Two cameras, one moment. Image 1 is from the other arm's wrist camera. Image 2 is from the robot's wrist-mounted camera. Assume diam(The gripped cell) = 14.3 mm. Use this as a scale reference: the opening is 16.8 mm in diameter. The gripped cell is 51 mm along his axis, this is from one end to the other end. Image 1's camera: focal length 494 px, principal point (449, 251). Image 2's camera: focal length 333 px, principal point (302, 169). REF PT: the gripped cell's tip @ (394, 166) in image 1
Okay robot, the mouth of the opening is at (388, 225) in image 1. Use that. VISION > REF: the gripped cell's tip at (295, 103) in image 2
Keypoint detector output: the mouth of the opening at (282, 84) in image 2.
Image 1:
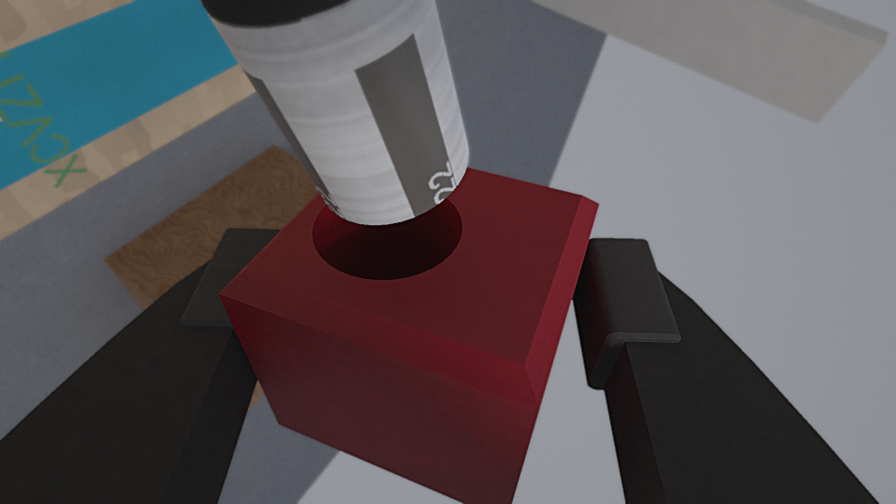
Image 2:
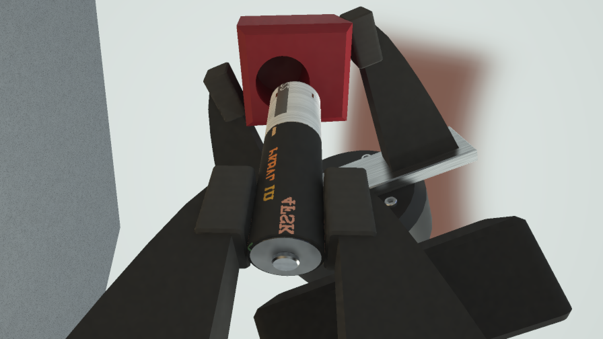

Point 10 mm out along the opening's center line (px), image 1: (381, 148)
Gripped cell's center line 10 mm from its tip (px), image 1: (356, 75)
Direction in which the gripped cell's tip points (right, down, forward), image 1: [0.20, 0.57, 0.80]
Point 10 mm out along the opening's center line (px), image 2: (285, 93)
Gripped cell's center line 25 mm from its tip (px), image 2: (291, 162)
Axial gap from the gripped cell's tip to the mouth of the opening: 10 mm
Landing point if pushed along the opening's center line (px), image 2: (292, 92)
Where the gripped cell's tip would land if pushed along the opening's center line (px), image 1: (399, 247)

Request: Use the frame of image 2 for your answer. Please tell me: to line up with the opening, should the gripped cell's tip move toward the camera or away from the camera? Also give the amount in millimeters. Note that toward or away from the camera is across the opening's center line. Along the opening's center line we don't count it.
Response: 3 mm toward

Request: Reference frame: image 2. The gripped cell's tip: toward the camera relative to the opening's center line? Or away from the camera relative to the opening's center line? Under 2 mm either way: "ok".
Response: Away

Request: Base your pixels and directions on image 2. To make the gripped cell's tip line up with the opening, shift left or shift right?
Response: Left

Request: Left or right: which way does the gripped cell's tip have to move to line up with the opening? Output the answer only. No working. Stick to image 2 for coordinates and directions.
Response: Left

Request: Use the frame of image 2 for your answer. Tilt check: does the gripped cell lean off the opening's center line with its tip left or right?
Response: Right

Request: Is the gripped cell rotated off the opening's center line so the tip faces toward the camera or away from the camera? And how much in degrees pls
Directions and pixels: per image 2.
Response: 13° toward

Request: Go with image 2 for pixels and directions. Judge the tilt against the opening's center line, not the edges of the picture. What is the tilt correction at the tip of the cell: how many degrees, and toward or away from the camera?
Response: 13° away from the camera
